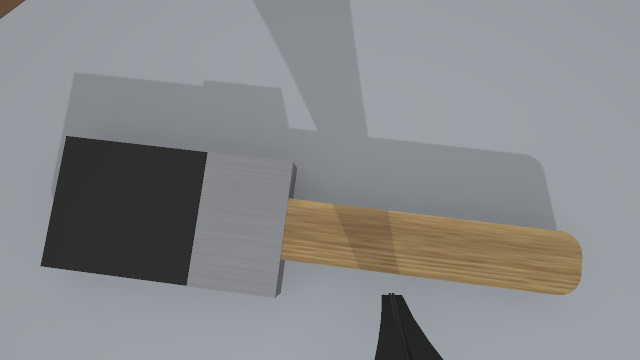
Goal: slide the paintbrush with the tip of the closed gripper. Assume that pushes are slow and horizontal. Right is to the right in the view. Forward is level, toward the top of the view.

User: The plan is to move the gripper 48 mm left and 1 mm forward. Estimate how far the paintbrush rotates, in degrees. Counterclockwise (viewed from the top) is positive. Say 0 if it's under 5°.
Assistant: -9
